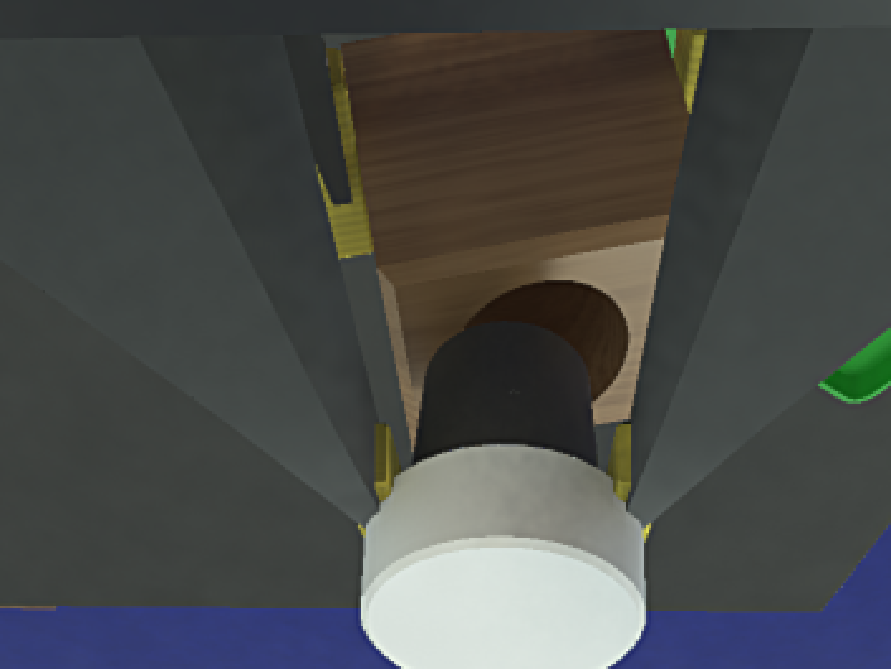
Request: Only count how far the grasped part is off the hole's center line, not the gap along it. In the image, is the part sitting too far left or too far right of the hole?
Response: Left

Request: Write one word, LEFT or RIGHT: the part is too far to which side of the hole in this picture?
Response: LEFT

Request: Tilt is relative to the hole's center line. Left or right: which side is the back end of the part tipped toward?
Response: Left

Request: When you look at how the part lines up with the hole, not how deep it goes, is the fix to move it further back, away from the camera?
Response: Yes

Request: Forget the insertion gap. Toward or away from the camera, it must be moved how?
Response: Away from the camera

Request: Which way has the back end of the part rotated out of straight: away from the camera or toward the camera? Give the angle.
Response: Toward the camera, 3°

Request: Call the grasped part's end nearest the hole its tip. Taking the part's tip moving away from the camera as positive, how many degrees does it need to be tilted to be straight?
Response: -3°

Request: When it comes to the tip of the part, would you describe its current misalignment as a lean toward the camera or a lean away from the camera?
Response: Away
